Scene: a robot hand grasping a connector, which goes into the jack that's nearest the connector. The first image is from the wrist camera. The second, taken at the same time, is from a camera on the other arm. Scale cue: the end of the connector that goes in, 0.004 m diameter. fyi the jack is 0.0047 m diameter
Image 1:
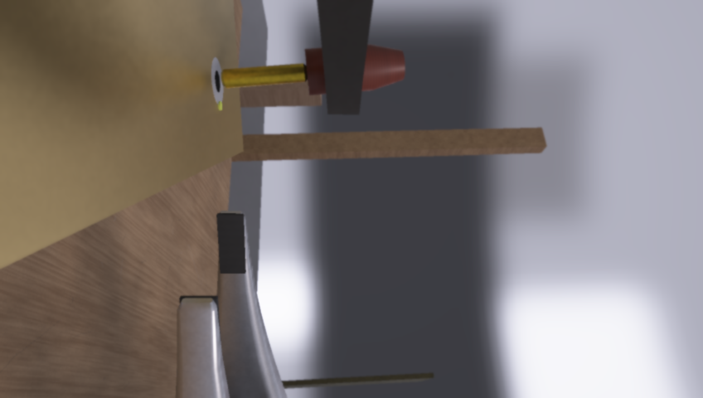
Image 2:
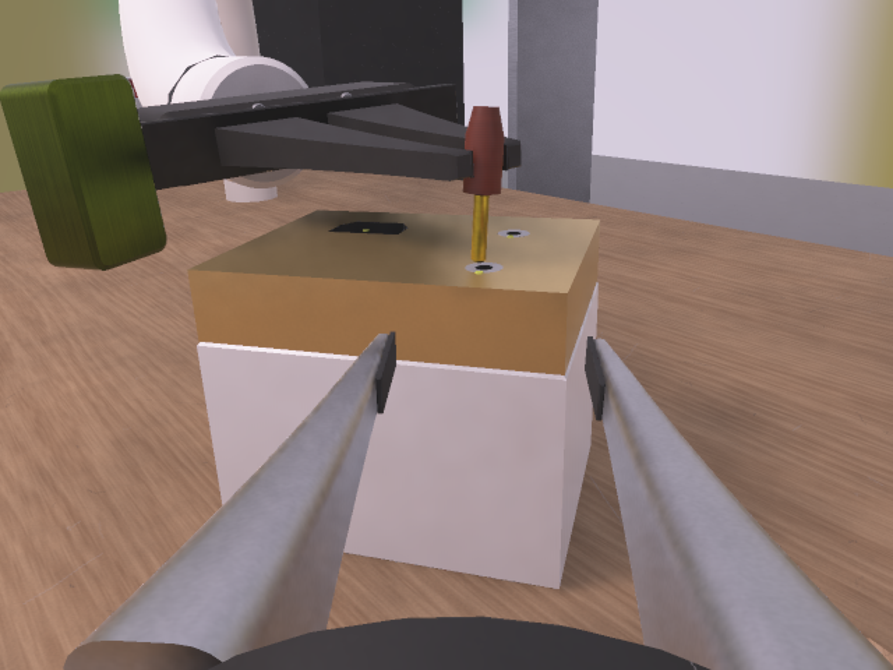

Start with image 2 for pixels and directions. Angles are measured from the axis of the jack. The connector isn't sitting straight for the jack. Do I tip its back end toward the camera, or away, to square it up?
Toward

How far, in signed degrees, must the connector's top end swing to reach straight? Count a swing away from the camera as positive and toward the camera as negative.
-2.8°

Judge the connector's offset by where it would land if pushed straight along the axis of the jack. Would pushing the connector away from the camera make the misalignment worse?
Yes

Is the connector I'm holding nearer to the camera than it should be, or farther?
It's farther than it should be.

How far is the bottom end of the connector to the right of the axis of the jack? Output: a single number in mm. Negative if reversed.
-1.5

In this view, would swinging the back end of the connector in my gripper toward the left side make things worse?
No
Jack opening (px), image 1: [217, 81]
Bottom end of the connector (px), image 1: [222, 78]
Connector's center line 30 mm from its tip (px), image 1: [362, 68]
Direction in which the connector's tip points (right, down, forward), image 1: [-0.99, 0.10, -0.09]
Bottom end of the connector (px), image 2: [478, 261]
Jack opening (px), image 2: [484, 267]
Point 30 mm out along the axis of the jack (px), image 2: [483, 150]
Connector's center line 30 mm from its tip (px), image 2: [484, 143]
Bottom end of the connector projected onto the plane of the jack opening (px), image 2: [478, 266]
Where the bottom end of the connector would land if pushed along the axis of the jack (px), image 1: [215, 79]

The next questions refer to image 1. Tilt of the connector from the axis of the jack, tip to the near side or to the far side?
Near side

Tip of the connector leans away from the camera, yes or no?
No
